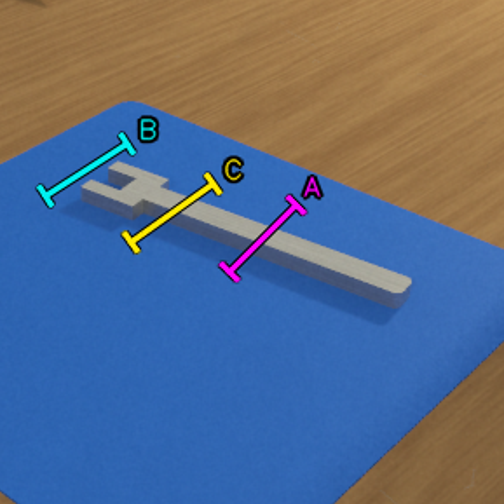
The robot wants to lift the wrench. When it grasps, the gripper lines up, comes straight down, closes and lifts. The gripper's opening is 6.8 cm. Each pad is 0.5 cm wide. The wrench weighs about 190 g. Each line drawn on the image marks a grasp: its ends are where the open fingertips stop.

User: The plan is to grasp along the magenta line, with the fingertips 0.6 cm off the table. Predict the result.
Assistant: It's held firmly, and lifts cleanly.
